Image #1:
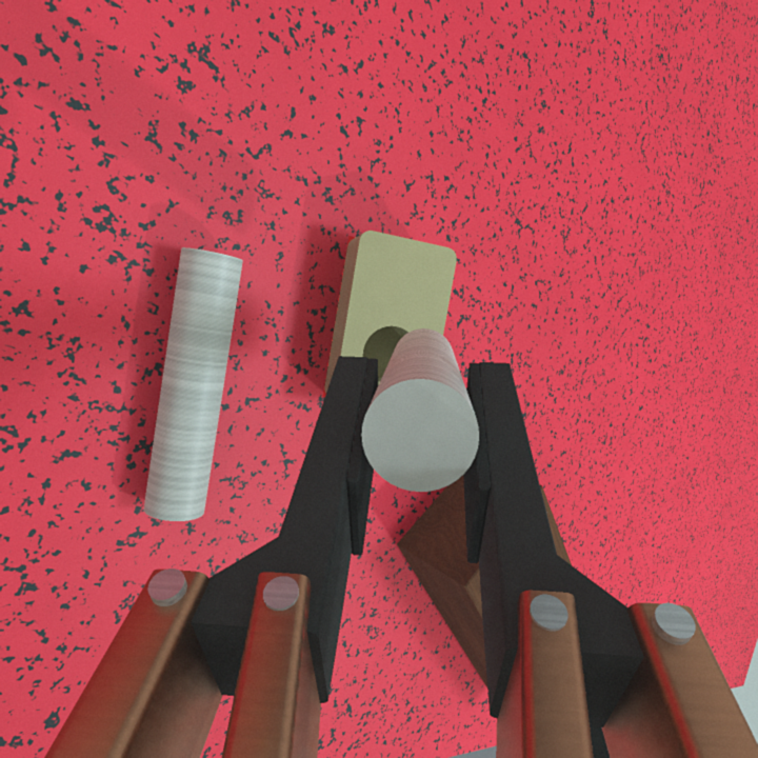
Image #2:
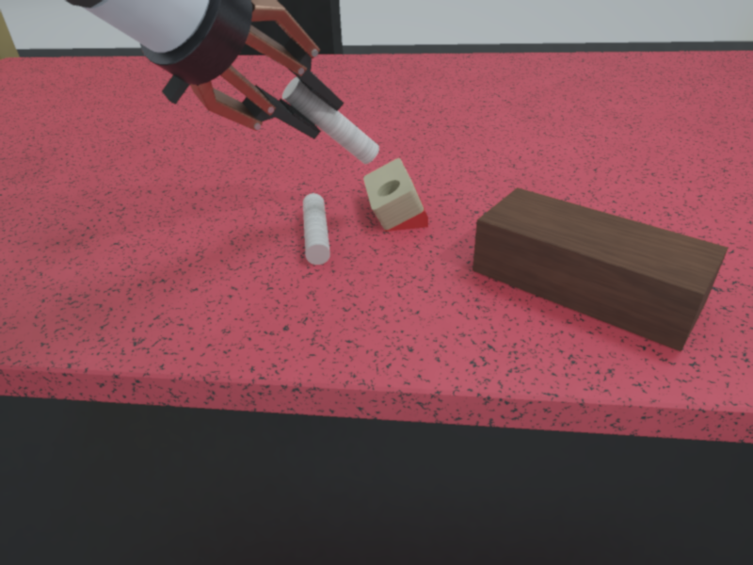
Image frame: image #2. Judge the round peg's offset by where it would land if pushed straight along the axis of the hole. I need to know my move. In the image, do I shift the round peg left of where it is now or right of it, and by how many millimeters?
Left of it, 0.9 mm
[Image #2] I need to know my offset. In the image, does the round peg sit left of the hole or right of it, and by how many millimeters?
Right of it, 0.9 mm
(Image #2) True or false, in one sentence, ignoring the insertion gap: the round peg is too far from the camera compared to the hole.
True, it is too far from the camera.
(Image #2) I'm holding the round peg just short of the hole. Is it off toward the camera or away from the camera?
It's off away from the camera.
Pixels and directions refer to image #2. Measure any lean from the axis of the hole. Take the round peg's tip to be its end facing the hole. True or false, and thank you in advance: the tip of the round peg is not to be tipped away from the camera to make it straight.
True
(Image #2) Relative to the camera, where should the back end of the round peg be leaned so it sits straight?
Away from the camera
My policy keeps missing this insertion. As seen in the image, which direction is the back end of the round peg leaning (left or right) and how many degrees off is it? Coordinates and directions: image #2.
Left, 19 degrees
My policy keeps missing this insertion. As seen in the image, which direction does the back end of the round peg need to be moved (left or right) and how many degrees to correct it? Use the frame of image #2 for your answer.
Right, 19 degrees
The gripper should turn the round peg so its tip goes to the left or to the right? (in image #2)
So the tip goes to the left.
